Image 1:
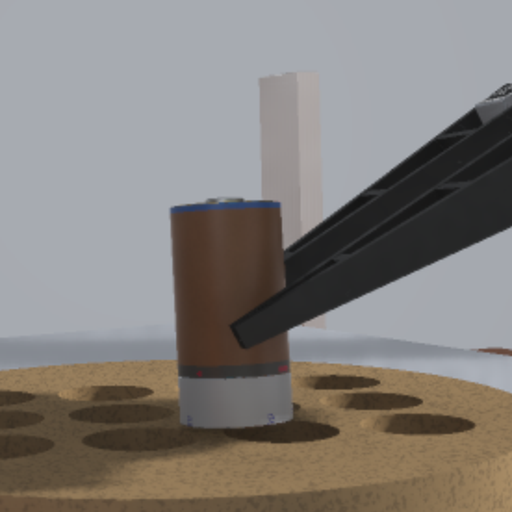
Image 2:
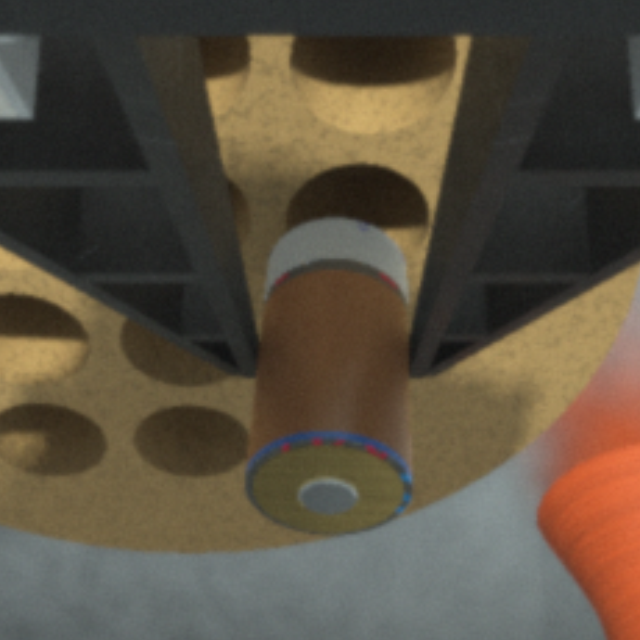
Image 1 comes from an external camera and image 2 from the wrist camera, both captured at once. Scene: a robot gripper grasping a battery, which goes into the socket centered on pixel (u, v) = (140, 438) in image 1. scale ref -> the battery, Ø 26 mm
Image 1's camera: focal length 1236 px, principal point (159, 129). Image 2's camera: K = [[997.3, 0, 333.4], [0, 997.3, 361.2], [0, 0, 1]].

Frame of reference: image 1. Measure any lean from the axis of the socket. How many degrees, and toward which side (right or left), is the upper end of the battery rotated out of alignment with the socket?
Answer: 2° to the left
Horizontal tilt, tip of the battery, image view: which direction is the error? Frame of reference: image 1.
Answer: Right
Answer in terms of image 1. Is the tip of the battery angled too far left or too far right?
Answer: Too far right
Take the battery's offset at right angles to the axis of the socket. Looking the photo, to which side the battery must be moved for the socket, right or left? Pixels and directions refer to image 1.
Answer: Left
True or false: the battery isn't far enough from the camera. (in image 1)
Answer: False
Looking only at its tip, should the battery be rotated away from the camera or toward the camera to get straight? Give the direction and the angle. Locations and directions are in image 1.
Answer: Away from the camera, 3°
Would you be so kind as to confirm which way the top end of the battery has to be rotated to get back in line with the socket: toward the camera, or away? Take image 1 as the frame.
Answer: Toward
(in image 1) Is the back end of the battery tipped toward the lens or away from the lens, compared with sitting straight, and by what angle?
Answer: Away from the lens, 3°
